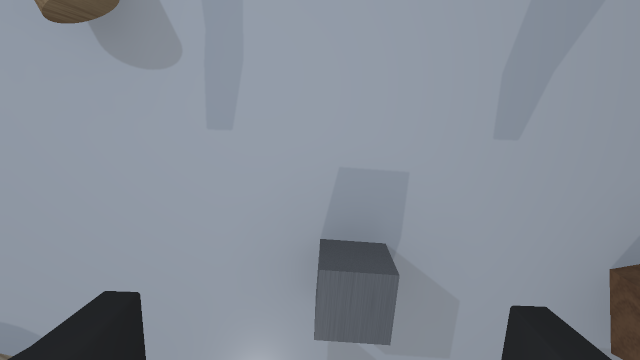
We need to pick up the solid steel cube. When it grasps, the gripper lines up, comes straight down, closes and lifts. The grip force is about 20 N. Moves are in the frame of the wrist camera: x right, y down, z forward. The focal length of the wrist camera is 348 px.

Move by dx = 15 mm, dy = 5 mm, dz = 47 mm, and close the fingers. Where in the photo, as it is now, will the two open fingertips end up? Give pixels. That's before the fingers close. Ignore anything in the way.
(243, 292) and (479, 301)

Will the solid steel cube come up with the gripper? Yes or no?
Yes

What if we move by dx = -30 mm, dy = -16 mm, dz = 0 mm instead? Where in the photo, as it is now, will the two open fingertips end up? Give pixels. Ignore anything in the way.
(26, 269) and (386, 282)

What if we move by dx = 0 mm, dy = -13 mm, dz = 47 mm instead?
(204, 247) and (440, 255)

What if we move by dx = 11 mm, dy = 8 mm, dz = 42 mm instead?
(228, 303) and (472, 312)

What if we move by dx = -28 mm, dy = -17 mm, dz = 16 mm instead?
(76, 253) and (381, 264)

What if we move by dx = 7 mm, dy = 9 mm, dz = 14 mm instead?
(191, 342) and (501, 353)
